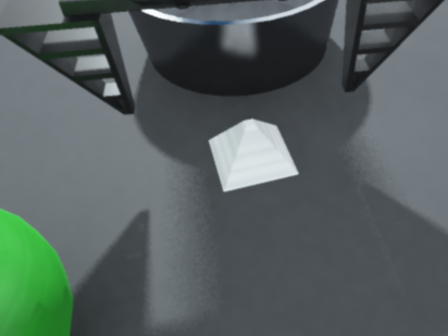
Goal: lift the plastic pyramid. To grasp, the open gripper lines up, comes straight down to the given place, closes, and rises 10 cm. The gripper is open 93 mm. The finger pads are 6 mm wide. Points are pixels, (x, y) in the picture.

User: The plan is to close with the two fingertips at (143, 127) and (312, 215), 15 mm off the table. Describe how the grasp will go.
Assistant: The fingers miss it, and close on air.
